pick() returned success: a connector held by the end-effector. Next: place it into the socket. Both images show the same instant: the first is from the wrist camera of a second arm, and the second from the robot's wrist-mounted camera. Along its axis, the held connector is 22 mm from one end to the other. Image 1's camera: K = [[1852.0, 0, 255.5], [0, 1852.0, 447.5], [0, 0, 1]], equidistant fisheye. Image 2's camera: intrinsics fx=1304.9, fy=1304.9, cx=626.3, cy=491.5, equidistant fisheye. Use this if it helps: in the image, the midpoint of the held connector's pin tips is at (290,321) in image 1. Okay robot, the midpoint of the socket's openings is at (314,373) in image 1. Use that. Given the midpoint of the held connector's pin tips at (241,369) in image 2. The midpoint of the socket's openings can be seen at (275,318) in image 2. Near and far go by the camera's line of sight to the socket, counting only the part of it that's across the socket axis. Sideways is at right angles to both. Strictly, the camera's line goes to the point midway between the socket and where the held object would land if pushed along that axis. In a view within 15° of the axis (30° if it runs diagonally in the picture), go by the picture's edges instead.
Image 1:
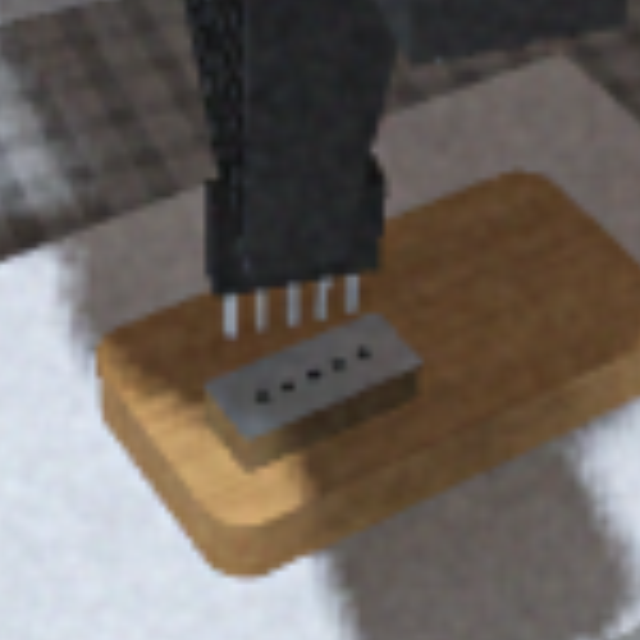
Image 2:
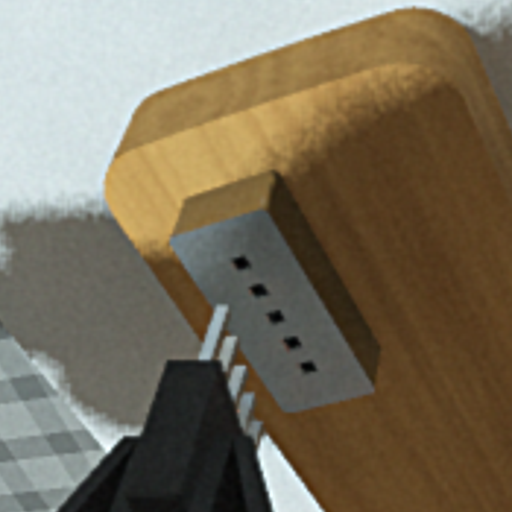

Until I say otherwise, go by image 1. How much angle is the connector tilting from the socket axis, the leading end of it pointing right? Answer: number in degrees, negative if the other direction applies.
-0.5
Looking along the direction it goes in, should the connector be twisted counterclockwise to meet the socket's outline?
Yes.
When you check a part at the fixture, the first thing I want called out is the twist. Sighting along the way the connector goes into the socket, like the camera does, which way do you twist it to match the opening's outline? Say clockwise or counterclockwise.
counterclockwise
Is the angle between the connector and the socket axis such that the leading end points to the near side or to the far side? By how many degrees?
Far side, 2.2°
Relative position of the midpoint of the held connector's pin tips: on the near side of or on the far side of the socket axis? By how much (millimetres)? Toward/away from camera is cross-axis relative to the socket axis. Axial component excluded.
Near side, 1.6 mm
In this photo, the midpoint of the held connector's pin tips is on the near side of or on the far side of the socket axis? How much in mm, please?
Near side, 1.6 mm
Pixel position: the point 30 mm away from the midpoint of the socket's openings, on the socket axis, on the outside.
(321,176)
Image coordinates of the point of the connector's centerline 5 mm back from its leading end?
(291,290)
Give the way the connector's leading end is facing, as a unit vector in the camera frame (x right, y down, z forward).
[-0.01, 0.63, 0.77]
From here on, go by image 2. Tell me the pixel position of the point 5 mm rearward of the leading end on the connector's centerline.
(228,411)
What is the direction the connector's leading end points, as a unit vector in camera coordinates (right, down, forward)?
[0.02, -0.77, 0.64]
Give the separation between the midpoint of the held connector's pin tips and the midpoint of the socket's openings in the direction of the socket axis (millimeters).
10.0 mm
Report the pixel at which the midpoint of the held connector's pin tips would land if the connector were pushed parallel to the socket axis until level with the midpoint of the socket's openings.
(261,293)
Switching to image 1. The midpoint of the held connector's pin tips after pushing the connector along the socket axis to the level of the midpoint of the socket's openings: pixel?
(288,382)
